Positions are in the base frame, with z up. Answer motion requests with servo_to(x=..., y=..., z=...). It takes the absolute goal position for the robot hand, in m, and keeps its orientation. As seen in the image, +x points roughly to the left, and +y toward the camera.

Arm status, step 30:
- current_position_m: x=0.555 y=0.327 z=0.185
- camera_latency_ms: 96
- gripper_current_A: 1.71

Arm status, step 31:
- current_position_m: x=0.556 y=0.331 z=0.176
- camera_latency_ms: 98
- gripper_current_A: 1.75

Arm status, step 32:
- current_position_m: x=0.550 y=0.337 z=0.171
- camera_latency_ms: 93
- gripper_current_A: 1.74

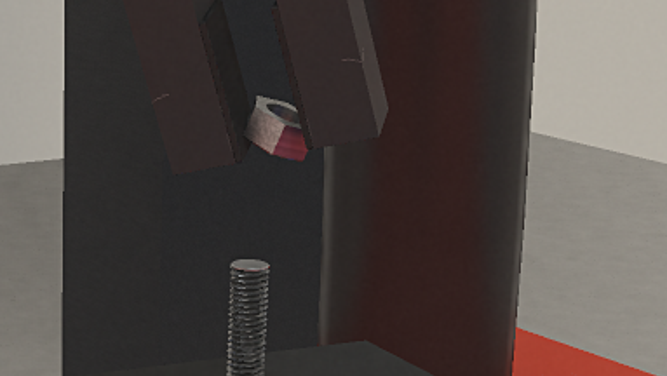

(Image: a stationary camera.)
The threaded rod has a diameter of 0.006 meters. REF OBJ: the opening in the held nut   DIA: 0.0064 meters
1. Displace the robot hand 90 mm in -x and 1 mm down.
servo_to(x=0.460, y=0.337, z=0.170)
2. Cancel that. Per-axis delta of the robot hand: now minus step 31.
x=-0.006 y=0.006 z=-0.005
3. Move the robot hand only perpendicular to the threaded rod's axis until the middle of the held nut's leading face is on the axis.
servo_to(x=0.552, y=0.335, z=0.171)
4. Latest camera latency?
93 ms
